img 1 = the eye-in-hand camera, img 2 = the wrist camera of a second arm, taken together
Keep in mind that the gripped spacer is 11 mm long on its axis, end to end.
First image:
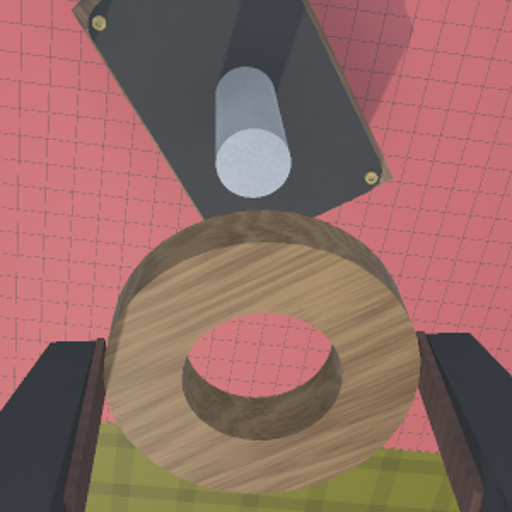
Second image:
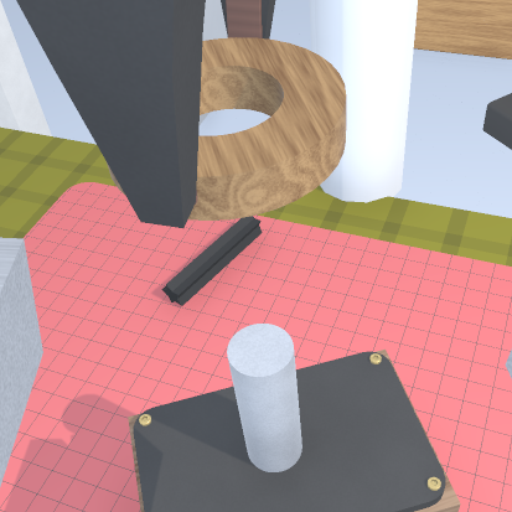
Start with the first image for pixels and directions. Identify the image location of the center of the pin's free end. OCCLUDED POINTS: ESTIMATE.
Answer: [253, 163]
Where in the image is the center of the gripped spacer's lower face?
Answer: [258, 339]
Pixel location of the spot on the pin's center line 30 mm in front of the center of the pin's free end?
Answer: [259, 212]
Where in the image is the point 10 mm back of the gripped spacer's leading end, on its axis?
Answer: [261, 375]
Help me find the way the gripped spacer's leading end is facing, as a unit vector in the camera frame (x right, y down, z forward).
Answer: [-0.02, -0.43, 0.90]
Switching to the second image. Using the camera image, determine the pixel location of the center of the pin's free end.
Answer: [260, 349]
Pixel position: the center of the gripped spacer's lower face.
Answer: [226, 142]
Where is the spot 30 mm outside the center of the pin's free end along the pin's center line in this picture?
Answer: [250, 284]
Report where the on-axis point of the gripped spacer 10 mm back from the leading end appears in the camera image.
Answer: [220, 103]
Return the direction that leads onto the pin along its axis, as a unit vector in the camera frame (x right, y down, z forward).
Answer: [0.07, 0.67, 0.74]
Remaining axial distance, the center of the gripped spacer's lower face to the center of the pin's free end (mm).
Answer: 80 mm
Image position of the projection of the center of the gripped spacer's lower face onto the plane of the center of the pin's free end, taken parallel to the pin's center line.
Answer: [258, 356]
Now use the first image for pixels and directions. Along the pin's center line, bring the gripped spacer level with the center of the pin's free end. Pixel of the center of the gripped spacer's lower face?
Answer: [243, 164]
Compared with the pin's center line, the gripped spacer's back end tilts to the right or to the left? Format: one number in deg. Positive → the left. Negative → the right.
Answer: 0.0
